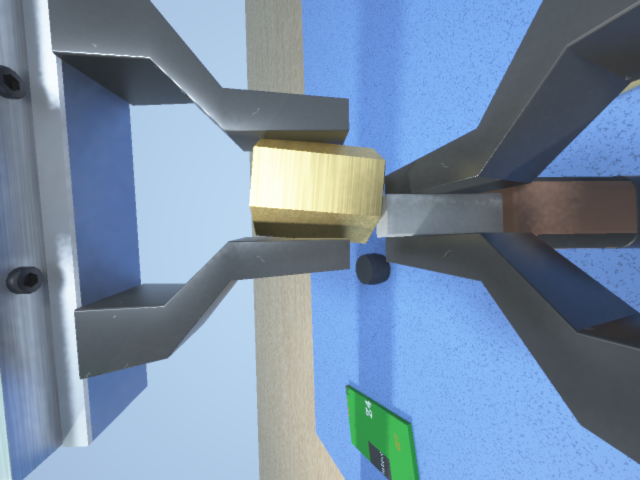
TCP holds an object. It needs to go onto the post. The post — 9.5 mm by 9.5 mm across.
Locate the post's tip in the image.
(381, 217)
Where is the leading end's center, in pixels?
(370, 196)
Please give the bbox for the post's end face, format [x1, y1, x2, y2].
[376, 193, 387, 237]
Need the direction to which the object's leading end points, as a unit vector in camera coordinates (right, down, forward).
[0.99, 0.07, 0.09]
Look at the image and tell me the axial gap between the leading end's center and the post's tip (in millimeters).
2.9 mm
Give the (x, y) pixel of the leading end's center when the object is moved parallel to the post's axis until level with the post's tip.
(382, 195)
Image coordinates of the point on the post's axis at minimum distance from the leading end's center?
(369, 217)
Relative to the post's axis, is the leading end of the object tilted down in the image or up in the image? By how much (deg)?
down, 5°
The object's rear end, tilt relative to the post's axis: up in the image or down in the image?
up
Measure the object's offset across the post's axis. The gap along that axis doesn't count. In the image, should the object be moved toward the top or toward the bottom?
Bottom
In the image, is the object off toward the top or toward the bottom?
Top
